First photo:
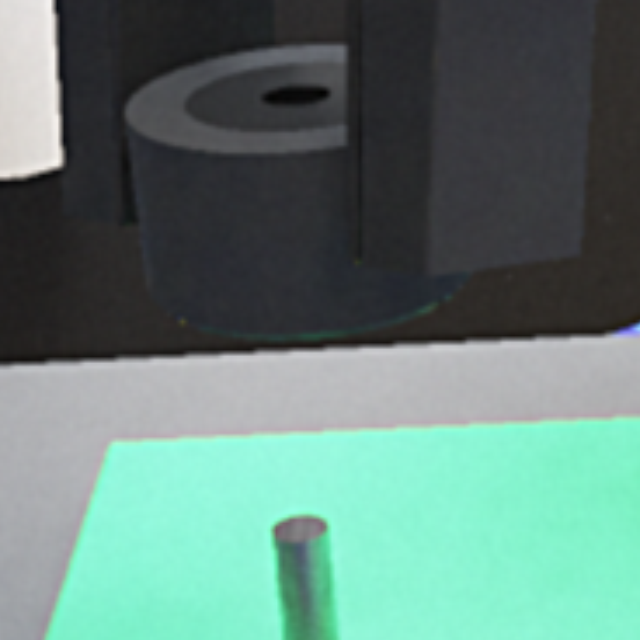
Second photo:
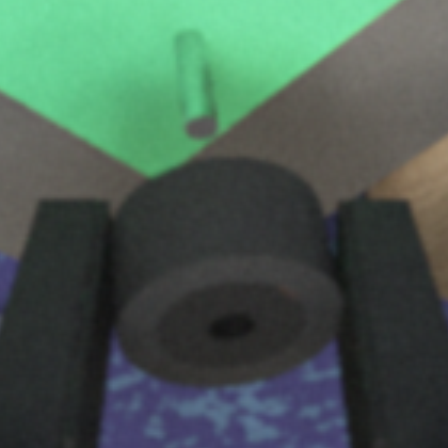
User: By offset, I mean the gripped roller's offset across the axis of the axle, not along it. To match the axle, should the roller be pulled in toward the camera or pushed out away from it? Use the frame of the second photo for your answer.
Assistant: Pushed out
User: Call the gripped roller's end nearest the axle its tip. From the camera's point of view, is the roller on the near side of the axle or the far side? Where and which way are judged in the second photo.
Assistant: The near side.
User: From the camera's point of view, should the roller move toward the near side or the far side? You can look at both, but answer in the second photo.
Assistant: Toward the far side.
